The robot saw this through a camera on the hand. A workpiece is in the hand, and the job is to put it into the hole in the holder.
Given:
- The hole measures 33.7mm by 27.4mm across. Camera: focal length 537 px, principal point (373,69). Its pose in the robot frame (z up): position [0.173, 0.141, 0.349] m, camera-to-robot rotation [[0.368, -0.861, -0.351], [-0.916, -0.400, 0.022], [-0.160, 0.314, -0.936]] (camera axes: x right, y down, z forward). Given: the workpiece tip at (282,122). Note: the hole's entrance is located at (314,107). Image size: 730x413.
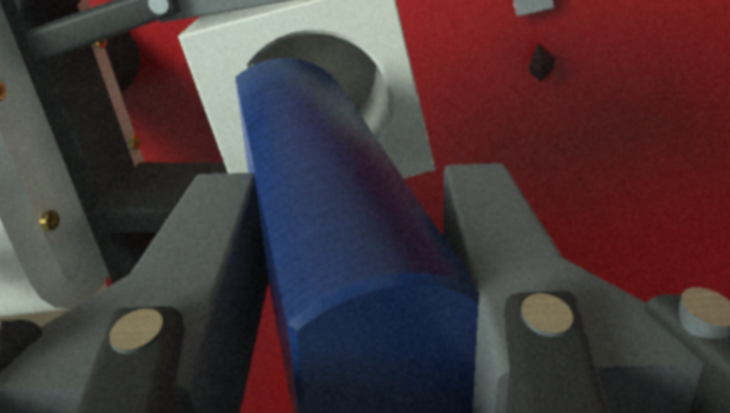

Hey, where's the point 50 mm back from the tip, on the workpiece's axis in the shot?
(340,284)

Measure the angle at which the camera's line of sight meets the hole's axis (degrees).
20 deg

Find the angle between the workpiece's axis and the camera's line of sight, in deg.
27 deg

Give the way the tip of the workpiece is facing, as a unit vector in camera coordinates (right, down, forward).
[-0.30, -0.34, 0.89]

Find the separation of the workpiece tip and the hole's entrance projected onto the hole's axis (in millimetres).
5.2 mm

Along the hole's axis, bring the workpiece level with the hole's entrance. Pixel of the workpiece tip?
(283,113)

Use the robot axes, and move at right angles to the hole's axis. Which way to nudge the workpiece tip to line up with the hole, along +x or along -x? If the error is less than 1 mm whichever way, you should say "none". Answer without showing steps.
+x

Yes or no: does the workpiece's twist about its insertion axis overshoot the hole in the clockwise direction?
Yes

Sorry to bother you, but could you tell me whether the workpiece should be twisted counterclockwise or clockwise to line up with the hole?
Counterclockwise

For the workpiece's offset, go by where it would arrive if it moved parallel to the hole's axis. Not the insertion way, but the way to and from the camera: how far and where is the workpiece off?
2.0 mm too far from the camera

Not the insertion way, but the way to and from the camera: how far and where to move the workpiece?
2.0 mm closer to the camera

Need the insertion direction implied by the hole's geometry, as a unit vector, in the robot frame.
[-0.14, 0.23, -0.96]

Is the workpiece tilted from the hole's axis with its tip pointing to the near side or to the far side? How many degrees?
Near side, 3 deg

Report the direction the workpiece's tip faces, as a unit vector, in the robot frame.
[-0.13, 0.44, -0.89]

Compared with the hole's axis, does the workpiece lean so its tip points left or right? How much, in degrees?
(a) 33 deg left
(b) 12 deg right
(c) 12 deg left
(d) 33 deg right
c

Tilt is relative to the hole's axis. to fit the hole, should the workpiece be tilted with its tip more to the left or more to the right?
right
